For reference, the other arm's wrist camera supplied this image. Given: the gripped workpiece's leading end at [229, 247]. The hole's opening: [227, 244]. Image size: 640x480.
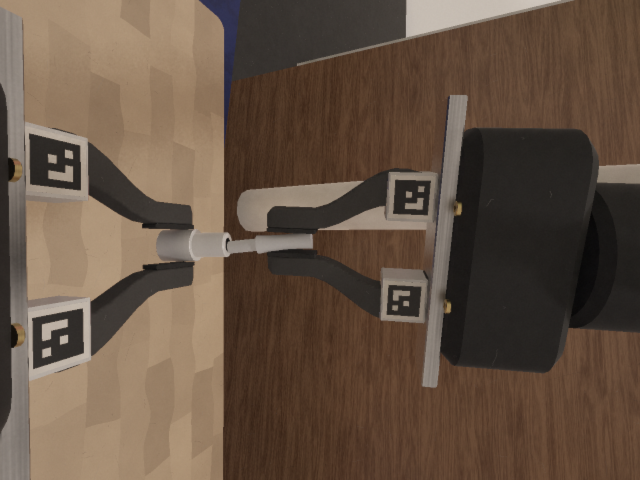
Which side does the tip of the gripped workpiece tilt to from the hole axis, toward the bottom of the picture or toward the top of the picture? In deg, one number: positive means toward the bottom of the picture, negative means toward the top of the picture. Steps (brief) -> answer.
Tip at [229, 247]
30 mm back along its center line: [304, 240]
If it were straight, that would be at [304, 246]
The difference has a component of 6.3 px toward the top of the picture
At about 2.58 px/mm, that's 6.3 / 2.58 = 2.4 mm
Its back end leans asin(2.4 / 30) = 5° that way, so its tip points toward the bottom of the picture
=> 5
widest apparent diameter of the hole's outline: 14 px
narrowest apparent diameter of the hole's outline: 5 px
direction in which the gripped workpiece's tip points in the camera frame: [-0.99, 0.10, 0.07]
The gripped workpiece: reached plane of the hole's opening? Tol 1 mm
yes
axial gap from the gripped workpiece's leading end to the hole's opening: 0.3 mm
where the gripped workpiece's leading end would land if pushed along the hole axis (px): [228, 247]
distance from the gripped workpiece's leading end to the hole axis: 1.2 mm
